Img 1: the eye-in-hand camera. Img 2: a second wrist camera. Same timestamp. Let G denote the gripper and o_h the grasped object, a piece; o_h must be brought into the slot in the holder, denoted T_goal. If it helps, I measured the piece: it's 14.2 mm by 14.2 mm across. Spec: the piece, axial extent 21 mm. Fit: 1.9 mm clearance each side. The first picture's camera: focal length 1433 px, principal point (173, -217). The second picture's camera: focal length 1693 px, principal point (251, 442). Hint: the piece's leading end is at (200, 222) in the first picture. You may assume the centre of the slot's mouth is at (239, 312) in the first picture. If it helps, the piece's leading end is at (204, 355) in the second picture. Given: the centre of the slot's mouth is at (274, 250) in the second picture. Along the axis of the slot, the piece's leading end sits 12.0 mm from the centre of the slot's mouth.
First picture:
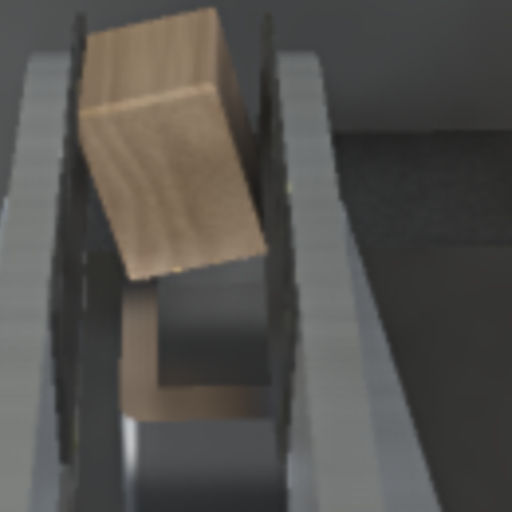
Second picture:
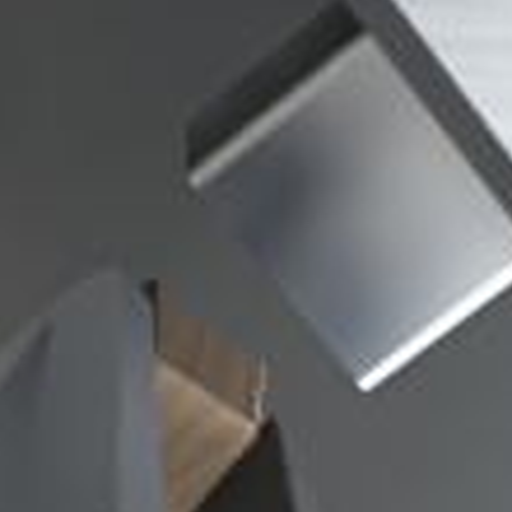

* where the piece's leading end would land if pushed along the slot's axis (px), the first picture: (199, 297)
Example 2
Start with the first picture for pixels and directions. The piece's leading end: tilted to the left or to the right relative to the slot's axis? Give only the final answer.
right
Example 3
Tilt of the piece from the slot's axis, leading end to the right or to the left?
right
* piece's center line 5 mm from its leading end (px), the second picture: (174, 392)
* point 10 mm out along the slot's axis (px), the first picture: (242, 250)
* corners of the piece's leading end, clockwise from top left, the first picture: (143, 194), (258, 170), (262, 254), (138, 278)
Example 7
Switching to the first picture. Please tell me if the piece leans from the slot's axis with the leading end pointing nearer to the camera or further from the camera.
nearer
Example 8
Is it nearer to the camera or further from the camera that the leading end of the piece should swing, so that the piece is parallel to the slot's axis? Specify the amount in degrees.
8.5° further
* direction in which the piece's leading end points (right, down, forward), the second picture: [0.58, -0.69, -0.43]
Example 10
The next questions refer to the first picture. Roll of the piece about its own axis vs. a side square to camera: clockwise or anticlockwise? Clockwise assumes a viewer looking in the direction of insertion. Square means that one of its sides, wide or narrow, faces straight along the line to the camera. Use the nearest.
clockwise
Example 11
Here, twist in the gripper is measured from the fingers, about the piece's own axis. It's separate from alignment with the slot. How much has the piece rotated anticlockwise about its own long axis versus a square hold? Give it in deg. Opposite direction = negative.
-1.2
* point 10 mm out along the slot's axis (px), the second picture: (191, 316)
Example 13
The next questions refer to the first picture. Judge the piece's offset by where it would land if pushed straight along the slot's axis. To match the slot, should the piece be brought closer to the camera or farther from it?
Closer
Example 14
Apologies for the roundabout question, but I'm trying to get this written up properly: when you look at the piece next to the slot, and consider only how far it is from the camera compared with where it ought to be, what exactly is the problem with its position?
It's too far from the camera
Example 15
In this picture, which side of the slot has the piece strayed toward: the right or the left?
It has strayed toward the left.
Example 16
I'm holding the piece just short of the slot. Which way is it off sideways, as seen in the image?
Left.
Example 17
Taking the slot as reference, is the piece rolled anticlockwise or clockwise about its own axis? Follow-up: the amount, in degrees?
0.9° clockwise
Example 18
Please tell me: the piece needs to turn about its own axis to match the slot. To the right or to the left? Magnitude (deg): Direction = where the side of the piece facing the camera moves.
0.9° right
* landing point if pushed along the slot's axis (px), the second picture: (302, 279)
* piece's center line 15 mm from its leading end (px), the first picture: (162, 108)
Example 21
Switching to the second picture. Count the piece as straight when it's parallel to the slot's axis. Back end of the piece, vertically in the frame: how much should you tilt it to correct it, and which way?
12.4°, up
